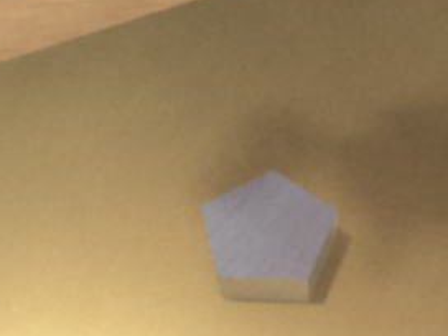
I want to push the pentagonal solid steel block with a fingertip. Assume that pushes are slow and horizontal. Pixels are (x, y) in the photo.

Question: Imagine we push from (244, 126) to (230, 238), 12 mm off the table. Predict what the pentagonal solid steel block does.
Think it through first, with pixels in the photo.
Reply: In the photo, it goes mostly down.
The center of mass is at (268, 238). Projected to the push's height, it's at (267, 234).
The push's line passes left of the center of mass.
Pushing down, left of the center of mass, turns it counterclockwise.
Answer: It slides, and turns counterclockwise by about 30° (seen from above).
